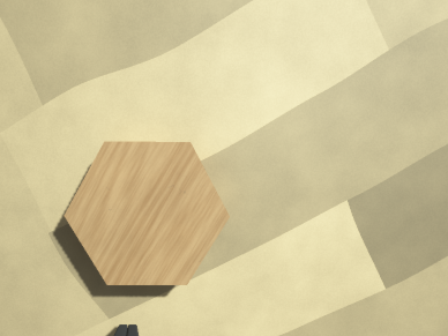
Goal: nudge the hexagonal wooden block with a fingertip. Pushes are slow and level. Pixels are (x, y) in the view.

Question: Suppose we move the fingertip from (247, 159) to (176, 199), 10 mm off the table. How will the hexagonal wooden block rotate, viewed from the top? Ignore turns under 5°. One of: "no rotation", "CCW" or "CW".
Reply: no rotation
